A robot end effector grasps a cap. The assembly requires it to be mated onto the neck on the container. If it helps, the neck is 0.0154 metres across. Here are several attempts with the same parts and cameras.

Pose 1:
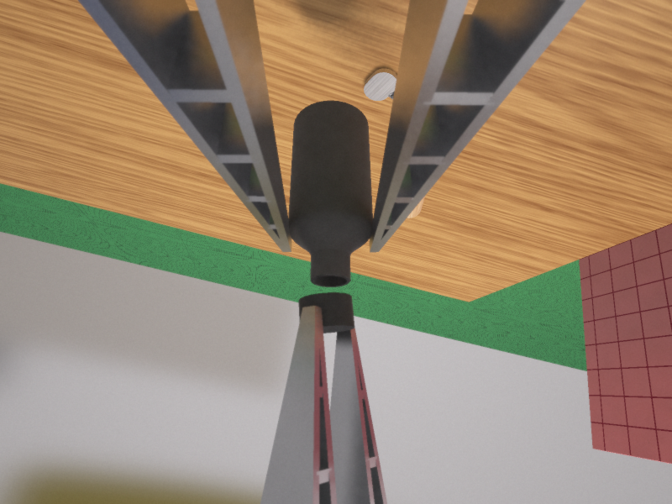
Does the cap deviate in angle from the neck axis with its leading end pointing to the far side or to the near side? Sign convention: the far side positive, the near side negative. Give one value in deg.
-4

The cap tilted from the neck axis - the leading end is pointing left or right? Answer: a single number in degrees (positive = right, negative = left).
-5

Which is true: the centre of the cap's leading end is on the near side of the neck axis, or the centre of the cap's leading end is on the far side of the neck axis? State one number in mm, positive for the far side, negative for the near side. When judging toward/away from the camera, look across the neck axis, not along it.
-4.1

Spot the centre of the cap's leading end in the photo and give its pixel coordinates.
[325, 298]

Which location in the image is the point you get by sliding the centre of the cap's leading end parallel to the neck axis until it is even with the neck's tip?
[325, 277]

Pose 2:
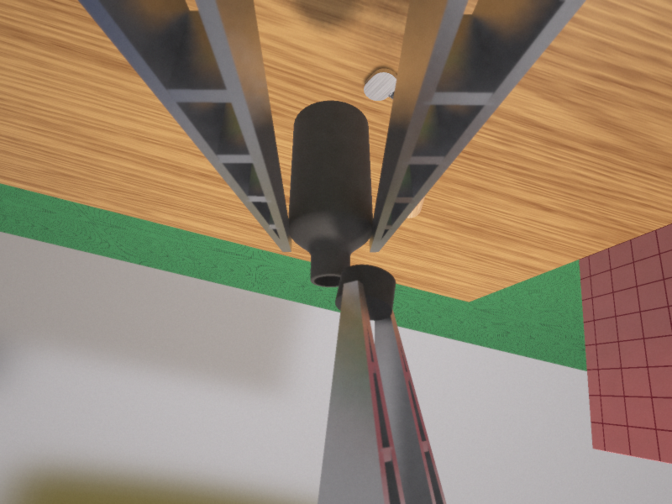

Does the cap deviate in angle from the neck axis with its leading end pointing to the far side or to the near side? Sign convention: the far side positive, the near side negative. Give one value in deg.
11

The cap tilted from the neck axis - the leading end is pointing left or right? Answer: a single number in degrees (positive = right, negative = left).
11

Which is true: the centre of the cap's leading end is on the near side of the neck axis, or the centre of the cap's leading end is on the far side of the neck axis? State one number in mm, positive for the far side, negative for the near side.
-10.1

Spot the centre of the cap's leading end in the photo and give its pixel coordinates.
[368, 279]

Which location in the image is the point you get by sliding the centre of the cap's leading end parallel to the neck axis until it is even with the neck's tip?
[368, 271]

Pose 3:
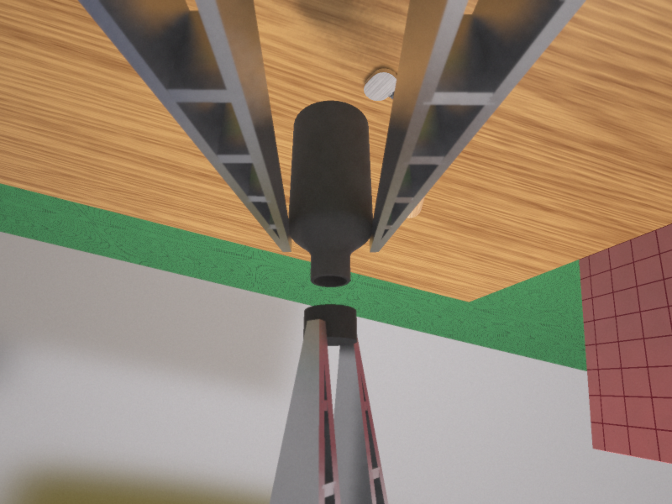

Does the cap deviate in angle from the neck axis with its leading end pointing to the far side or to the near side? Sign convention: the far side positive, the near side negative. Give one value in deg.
0

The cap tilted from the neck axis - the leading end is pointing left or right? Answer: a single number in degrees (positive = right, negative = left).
0

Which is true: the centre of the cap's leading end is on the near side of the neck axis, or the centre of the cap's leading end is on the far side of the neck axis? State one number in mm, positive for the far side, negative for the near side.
0.0

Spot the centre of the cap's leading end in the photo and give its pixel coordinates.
[330, 310]

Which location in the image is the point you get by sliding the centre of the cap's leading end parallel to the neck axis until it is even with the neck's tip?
[330, 281]

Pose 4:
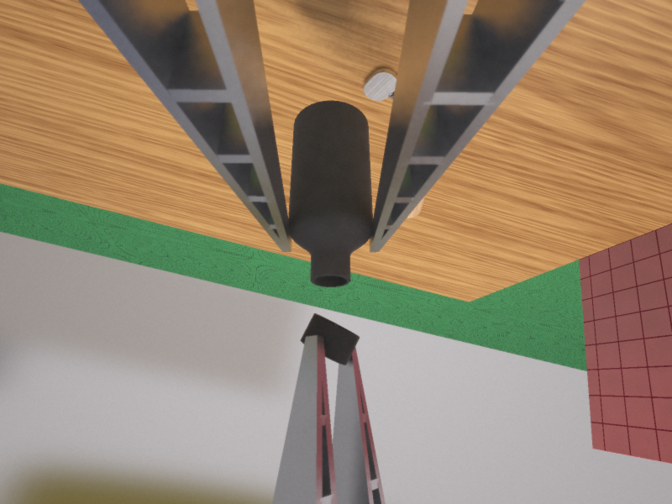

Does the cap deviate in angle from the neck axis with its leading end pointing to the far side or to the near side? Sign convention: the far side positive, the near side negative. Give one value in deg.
-14

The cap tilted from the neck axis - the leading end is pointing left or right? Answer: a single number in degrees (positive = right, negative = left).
27

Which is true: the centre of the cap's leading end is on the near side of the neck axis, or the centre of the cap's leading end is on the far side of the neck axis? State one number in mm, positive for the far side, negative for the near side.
4.6

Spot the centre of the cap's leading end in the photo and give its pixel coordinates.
[337, 324]

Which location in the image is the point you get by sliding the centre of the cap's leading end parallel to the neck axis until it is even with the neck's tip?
[337, 285]

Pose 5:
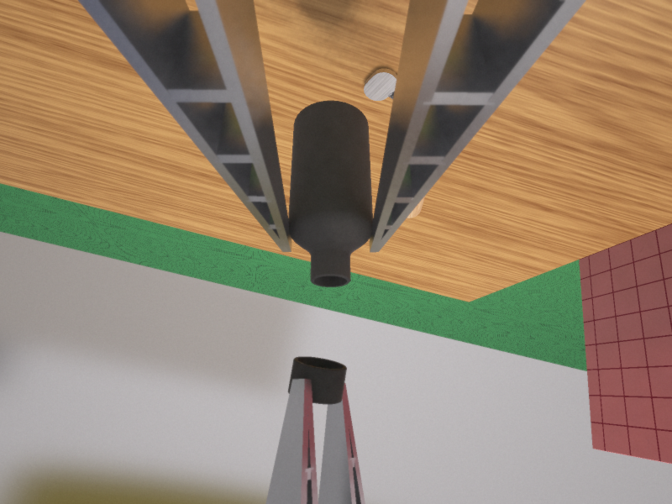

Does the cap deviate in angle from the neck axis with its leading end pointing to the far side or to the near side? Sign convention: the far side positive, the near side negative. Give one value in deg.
-17

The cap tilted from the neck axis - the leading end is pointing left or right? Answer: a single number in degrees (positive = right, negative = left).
9

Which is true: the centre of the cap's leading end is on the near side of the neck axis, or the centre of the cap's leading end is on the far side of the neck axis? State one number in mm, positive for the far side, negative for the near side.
3.6

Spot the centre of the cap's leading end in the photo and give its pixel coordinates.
[320, 362]

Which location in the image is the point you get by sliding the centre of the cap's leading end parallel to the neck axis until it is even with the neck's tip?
[321, 284]

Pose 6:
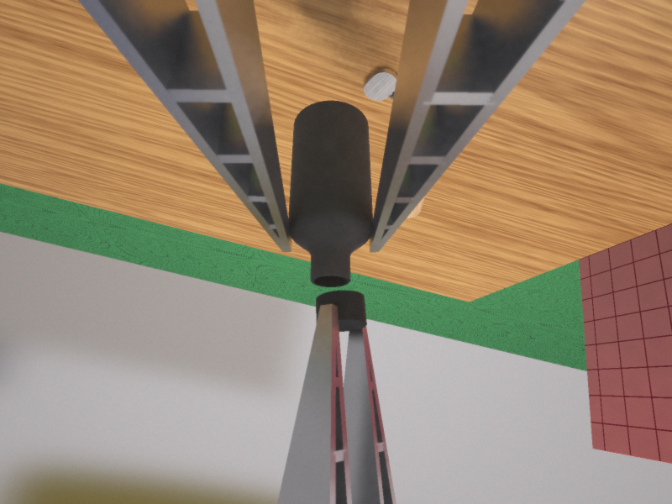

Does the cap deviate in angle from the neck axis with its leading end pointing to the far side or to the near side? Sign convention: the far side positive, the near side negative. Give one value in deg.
2

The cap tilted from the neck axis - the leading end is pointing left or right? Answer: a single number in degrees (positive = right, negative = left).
-3

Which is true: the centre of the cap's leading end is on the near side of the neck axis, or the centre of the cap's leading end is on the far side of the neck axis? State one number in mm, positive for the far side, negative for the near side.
7.7

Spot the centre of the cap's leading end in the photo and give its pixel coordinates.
[340, 297]

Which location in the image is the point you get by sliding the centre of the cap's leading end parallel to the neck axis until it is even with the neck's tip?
[340, 287]

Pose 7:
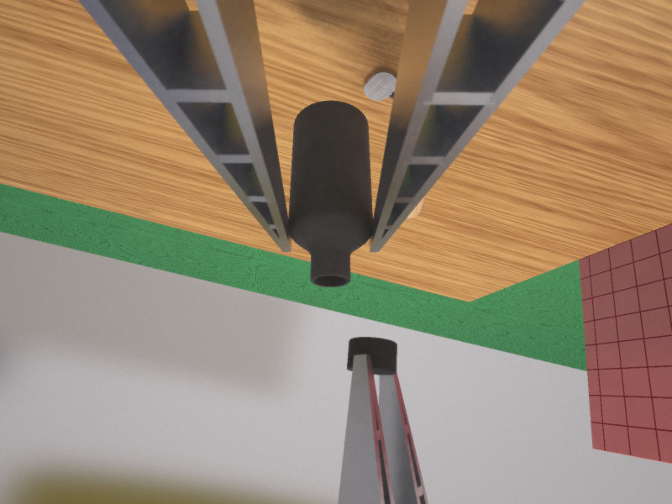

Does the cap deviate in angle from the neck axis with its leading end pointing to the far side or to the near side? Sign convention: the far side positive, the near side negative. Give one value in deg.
2

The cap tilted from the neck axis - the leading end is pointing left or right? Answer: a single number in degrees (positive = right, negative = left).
6

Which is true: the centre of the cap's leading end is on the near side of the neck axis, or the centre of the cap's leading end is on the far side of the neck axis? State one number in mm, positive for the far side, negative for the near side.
17.8

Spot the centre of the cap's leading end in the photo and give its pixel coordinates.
[372, 342]

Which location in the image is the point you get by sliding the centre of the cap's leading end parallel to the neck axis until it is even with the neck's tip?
[370, 294]

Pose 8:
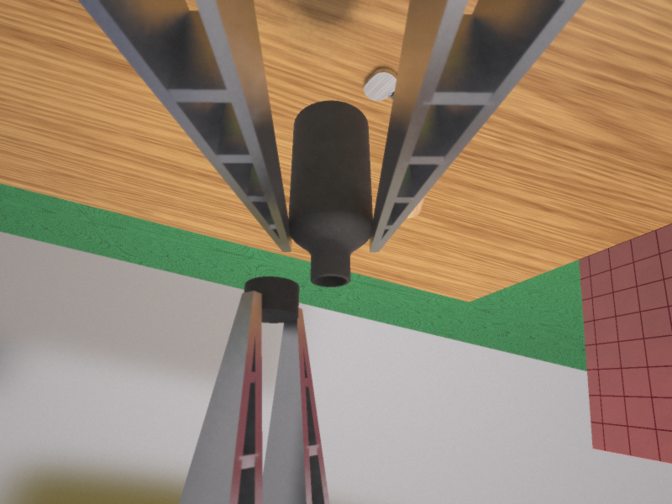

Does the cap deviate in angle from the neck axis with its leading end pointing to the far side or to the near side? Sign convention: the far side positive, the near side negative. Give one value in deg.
2

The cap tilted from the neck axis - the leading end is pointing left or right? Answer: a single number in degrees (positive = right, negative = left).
0

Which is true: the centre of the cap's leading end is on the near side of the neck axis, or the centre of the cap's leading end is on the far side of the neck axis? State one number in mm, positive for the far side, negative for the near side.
-5.2

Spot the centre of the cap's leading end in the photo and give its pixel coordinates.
[272, 285]

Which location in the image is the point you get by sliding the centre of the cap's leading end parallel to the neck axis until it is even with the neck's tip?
[273, 275]
